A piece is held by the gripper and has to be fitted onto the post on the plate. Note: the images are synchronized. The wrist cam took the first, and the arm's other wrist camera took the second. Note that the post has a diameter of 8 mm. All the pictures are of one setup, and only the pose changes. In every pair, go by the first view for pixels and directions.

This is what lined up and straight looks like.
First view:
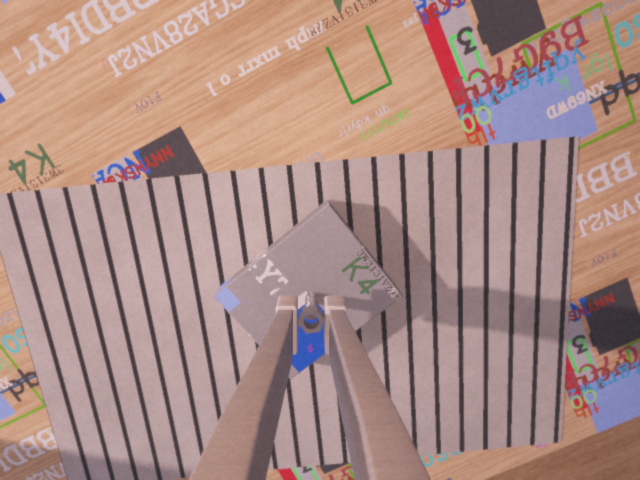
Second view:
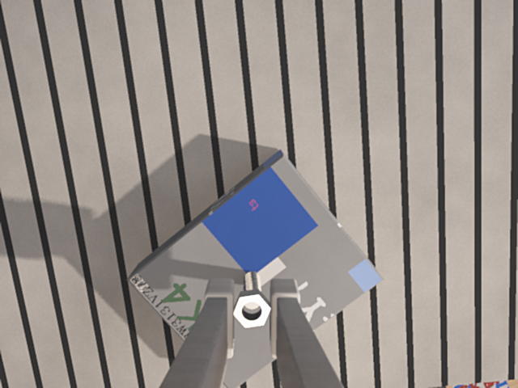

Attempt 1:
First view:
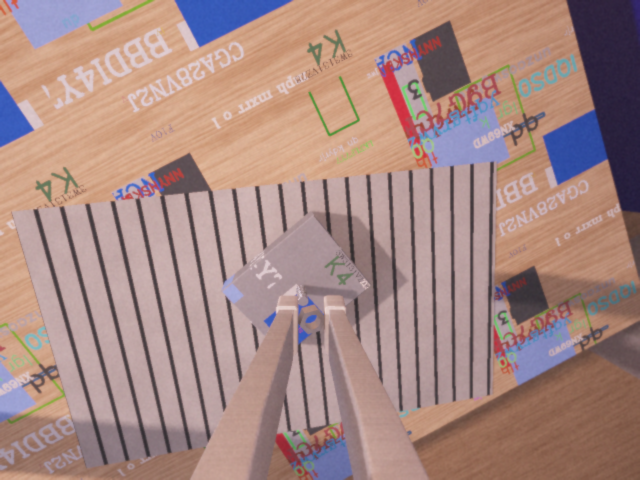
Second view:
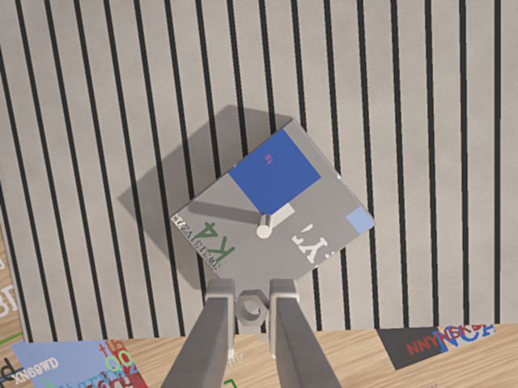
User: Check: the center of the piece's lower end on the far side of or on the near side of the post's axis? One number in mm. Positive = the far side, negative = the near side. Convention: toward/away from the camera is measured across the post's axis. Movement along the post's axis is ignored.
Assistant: -15.0

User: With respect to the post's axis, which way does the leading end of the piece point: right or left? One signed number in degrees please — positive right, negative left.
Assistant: -8

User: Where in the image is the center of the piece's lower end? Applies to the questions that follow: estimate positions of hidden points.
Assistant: [309, 316]

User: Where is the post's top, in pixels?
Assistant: [303, 301]

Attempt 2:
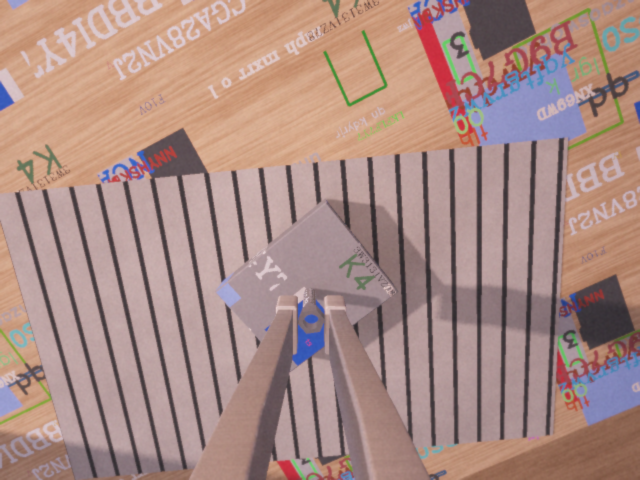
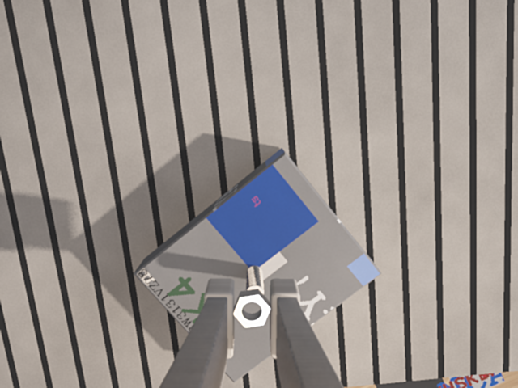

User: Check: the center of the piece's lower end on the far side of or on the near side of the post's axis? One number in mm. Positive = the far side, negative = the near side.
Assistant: 0.0

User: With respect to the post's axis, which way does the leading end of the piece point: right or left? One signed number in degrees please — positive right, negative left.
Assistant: 1

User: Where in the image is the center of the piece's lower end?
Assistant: [311, 316]

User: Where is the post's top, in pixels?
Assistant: [309, 308]

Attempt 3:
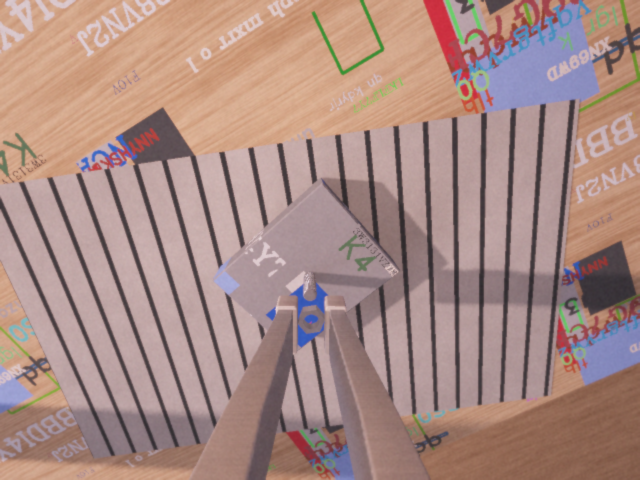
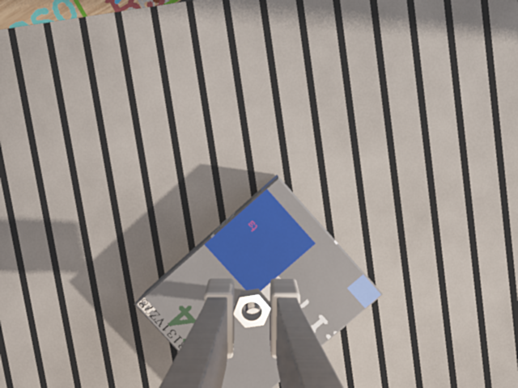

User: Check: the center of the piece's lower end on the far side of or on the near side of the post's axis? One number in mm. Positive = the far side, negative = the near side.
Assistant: 8.5

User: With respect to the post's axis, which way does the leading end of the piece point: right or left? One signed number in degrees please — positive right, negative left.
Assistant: 1

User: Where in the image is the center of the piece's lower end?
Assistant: [311, 316]

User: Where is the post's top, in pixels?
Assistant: [310, 295]

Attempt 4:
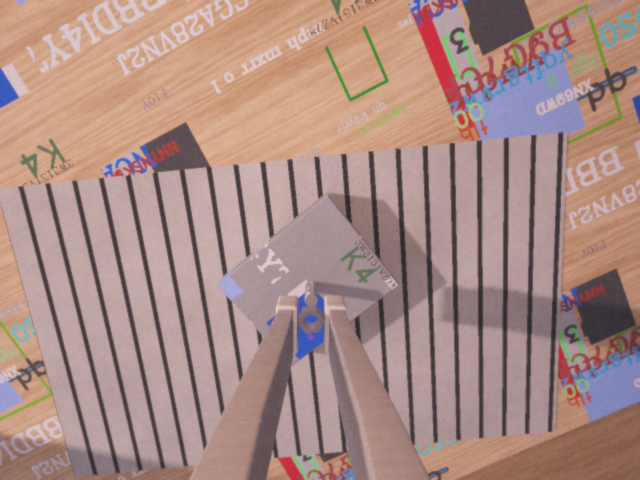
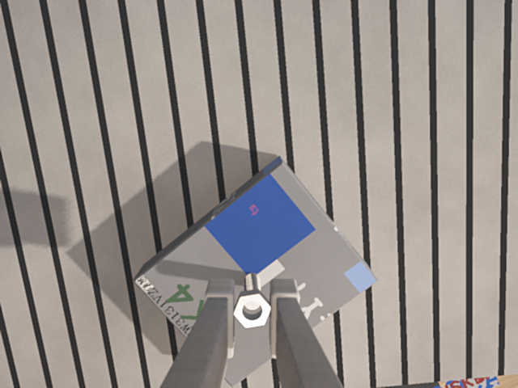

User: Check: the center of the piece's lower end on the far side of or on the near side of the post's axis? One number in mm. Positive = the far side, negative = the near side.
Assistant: 4.6

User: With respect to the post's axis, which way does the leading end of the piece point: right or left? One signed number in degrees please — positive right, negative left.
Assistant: 1

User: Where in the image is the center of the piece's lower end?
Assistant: [311, 316]

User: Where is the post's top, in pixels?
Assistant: [311, 300]

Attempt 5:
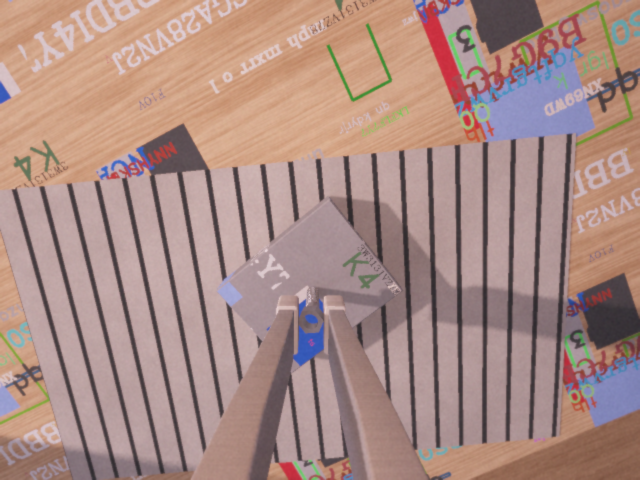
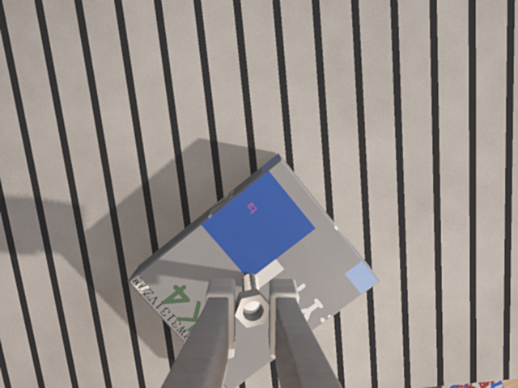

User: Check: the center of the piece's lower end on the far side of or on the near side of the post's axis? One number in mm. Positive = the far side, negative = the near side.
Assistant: 2.4

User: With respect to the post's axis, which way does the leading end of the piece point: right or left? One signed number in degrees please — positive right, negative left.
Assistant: 11

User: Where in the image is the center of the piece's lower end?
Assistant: [312, 316]

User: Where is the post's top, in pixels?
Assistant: [312, 307]
